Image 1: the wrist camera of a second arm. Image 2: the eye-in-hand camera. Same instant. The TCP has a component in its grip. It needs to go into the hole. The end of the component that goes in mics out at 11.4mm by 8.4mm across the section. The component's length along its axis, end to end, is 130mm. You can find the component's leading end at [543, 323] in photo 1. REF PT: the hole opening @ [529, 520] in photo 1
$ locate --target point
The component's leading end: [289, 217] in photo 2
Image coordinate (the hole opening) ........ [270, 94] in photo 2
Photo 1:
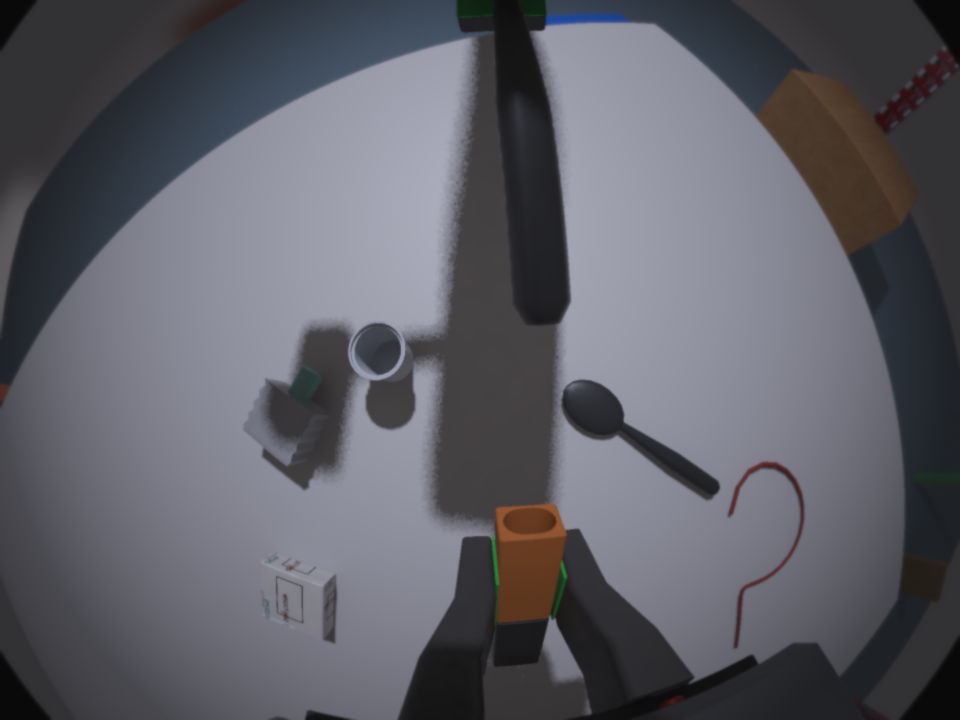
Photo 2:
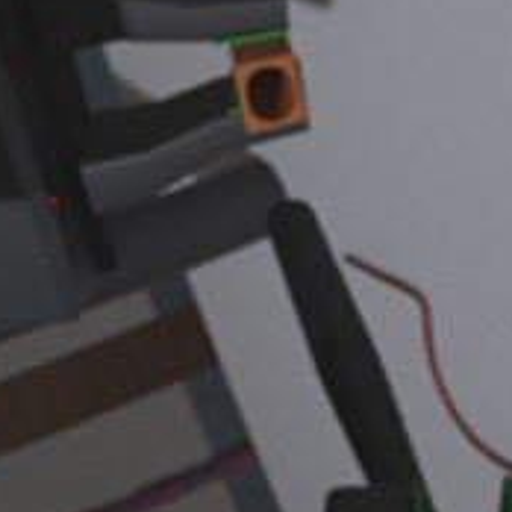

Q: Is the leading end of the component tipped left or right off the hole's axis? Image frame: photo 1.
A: Right
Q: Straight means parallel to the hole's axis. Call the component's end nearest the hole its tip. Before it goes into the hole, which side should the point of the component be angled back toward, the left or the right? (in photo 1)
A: It should be angled back toward the left.
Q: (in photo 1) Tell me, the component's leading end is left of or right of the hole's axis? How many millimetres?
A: 0.5 mm right
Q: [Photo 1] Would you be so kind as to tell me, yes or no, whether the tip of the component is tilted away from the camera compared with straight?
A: No
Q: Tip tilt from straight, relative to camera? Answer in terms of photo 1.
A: 3° toward the camera.
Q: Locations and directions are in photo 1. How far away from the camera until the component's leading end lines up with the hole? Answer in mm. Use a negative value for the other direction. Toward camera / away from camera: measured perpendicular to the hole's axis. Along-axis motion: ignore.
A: 1.9
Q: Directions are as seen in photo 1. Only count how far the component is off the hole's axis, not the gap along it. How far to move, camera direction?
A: 1.9 mm away from the camera.
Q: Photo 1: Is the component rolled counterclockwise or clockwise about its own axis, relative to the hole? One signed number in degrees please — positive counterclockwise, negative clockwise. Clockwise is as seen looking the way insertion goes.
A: 11
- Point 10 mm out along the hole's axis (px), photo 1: [532, 488]
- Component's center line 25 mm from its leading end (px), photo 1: [533, 195]
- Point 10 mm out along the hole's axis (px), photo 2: [275, 115]
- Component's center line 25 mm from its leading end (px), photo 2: [320, 295]
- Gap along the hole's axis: 48.3 mm
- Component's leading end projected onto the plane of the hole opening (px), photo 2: [261, 96]
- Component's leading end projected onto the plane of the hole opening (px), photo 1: [531, 525]
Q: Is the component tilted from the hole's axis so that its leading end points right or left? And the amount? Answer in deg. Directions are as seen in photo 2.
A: 4 deg left
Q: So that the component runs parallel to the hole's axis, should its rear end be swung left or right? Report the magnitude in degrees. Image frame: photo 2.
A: 4 deg left
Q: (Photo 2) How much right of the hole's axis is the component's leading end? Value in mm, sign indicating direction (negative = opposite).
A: -2.0
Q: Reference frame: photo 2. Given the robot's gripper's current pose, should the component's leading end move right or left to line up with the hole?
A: Right
